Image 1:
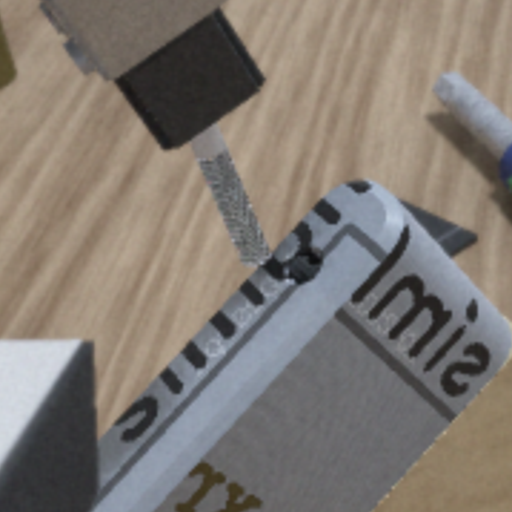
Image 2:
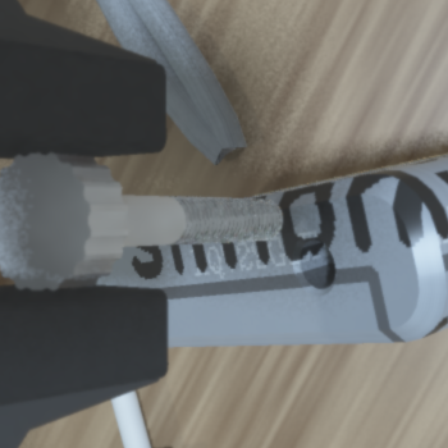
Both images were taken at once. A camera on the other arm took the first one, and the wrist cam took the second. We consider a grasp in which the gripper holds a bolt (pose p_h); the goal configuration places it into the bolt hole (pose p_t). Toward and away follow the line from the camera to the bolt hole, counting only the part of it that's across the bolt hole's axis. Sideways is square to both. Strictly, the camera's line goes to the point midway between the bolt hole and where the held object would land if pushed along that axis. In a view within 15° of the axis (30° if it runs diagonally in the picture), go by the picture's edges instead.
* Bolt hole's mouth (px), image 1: (303, 265)
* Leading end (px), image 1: (256, 257)
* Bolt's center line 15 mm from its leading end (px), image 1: (222, 179)
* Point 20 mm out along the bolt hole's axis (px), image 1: (229, 196)
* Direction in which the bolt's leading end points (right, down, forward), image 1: [0.30, 0.78, 0.55]
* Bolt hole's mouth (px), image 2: (313, 266)
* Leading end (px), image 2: (265, 219)
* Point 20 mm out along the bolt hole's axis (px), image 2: (175, 306)
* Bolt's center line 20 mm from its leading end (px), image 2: (167, 220)
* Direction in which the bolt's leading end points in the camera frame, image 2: [0.53, 0.00, 0.85]
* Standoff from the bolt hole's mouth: 2 mm
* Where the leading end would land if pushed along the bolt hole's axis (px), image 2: (279, 216)
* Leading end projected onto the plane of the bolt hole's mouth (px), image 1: (264, 265)
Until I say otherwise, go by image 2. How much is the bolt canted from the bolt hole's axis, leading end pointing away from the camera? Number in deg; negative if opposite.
21
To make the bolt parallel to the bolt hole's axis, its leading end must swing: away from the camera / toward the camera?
Toward
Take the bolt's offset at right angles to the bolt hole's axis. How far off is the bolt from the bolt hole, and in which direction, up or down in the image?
7 mm up
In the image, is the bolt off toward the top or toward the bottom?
Top
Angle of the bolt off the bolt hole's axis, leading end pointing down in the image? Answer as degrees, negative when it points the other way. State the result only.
6
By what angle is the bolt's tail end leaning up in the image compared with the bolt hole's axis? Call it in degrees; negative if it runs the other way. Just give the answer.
6
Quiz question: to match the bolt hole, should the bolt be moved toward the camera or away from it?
Toward it
